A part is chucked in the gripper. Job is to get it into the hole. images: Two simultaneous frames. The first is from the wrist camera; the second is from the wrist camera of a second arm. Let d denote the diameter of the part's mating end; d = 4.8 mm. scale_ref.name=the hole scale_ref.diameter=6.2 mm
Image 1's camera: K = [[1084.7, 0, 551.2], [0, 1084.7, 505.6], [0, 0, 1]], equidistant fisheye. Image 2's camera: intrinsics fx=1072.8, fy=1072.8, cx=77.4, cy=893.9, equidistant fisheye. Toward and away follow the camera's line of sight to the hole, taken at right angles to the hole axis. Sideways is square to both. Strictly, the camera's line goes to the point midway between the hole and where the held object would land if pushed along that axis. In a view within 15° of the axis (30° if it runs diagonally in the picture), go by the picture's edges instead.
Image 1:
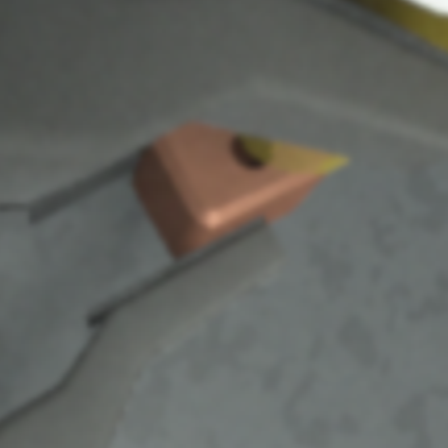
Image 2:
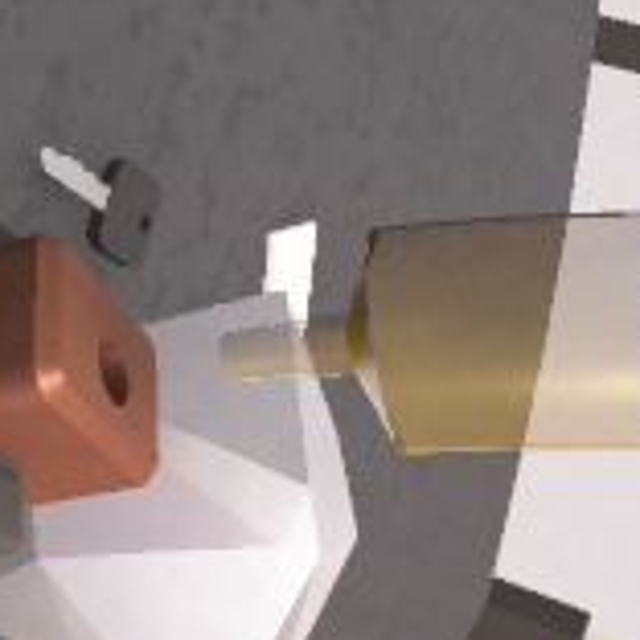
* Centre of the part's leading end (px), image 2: (227, 356)
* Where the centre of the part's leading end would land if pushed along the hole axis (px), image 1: (244, 169)
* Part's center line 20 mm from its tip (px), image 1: (322, 79)
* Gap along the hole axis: 11 mm
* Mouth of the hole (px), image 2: (114, 372)

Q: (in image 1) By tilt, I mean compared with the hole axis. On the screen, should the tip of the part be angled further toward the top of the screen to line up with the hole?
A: No

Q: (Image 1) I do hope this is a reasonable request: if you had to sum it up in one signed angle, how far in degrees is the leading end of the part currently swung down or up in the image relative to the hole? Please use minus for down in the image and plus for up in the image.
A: +4°

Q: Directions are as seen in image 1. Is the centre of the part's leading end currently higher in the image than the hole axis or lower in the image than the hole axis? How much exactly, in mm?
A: 3 mm lower

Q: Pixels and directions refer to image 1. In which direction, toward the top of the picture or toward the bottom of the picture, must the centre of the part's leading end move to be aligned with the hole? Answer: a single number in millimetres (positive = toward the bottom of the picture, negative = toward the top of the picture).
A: -3

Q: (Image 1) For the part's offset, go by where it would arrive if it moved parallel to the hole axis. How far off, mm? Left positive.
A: 1 mm

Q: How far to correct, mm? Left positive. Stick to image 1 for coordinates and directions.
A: -1 mm
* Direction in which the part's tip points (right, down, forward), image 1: [-0.53, 0.02, 0.85]
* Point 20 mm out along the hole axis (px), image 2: (345, 331)
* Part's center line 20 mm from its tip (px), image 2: (482, 334)
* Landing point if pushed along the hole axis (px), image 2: (101, 381)
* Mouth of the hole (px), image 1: (252, 149)
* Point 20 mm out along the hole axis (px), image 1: (297, 85)
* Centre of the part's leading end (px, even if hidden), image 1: (266, 137)

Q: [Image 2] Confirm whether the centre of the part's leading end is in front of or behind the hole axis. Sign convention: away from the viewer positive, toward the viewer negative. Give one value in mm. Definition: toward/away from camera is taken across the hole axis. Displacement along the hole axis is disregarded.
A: -3
